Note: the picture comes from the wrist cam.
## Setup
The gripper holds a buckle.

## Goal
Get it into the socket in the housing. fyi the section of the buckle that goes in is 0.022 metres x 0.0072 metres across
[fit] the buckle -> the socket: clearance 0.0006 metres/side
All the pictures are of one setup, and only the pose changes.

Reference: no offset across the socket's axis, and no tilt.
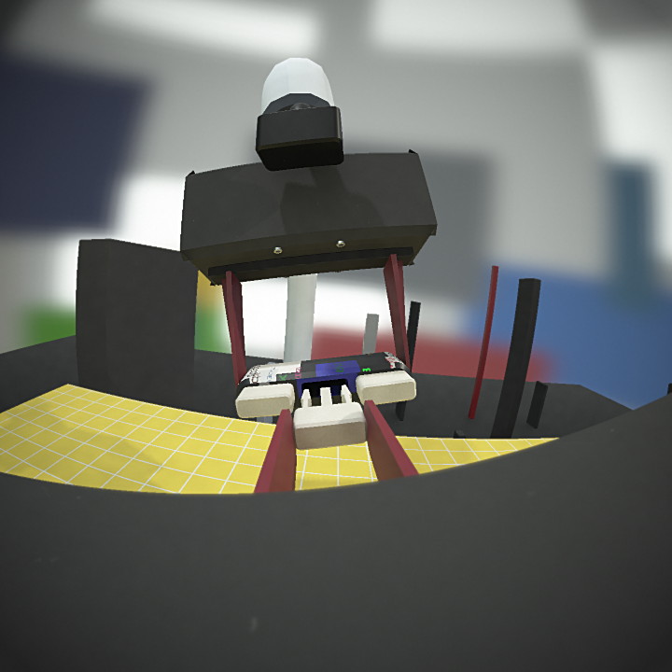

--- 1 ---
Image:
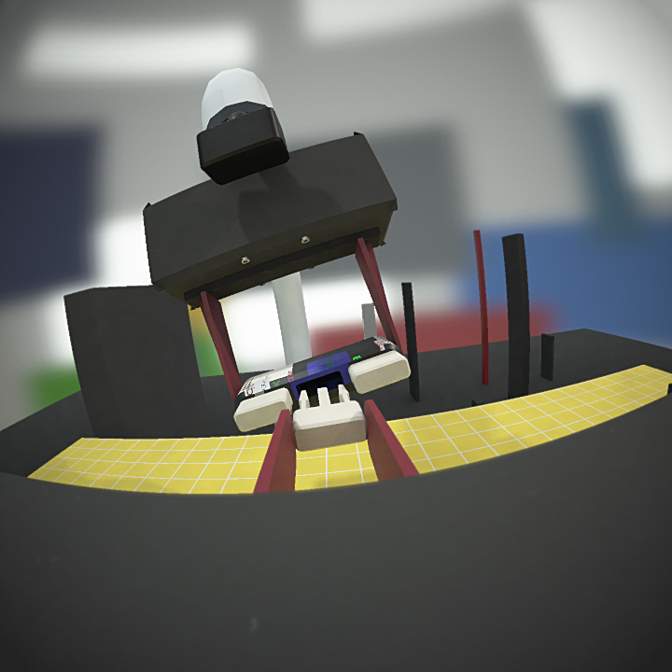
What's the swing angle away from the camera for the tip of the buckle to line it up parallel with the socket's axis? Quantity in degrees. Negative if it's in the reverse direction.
0.5

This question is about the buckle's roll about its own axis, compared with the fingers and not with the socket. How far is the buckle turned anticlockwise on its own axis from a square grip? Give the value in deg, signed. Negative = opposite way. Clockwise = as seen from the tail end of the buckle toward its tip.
2.6

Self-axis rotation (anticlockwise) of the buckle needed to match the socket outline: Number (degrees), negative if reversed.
9.9

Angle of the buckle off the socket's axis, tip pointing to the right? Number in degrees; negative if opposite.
-0.1

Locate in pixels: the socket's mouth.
x=320, y=385

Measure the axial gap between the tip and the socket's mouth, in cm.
0.80

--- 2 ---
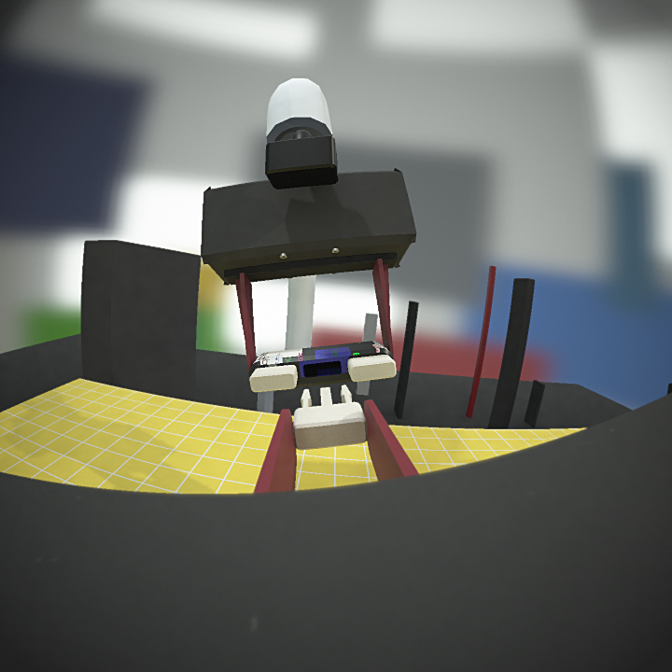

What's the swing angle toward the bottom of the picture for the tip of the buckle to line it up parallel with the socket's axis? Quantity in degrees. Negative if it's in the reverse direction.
0.0

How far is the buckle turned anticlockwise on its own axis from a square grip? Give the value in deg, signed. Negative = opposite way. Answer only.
0.0

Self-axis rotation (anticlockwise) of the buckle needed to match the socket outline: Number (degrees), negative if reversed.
0.0

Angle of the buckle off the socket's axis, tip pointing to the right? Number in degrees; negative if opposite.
0.1

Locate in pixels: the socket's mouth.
x=322, y=369

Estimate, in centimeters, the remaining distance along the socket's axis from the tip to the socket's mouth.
Unclear from nearly end-on: about 3.80 to 5.90 cm. A side view would settle it.

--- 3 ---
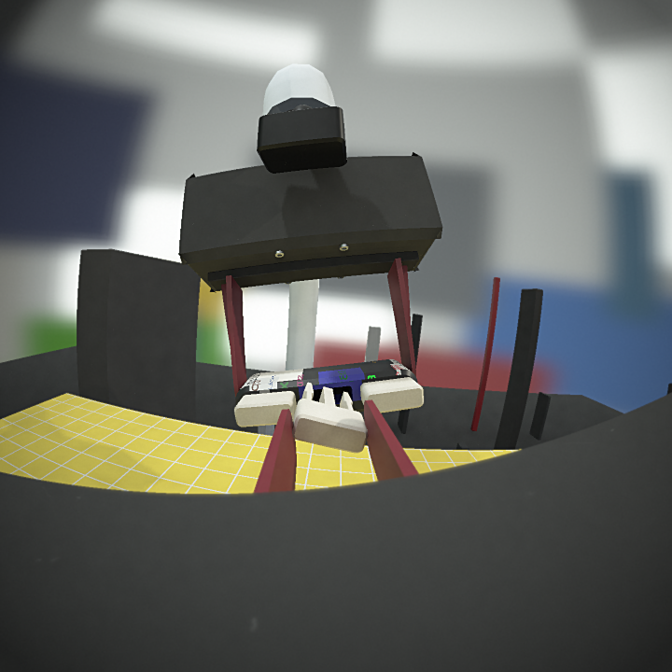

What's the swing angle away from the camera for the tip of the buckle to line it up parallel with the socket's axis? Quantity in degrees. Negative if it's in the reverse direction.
2.4

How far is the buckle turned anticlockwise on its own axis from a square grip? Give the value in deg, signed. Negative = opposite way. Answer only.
-21.7

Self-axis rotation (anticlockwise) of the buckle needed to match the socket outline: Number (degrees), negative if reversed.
21.7

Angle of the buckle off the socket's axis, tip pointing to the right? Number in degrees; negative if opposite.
0.0

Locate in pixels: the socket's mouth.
x=328, y=396

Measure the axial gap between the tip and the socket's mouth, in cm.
0.13

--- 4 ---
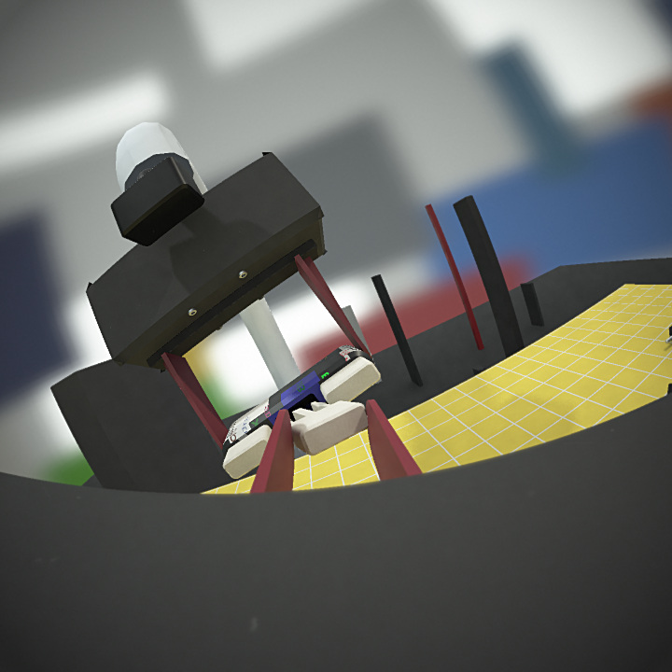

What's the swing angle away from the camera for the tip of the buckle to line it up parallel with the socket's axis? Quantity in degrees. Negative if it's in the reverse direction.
-9.4

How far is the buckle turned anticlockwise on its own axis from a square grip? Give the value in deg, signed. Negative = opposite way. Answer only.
15.5

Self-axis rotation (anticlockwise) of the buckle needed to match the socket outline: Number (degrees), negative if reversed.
16.0

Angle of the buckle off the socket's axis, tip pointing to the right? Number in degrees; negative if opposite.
-16.0

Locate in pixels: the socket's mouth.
x=297, y=412

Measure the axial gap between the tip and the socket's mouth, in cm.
0.62
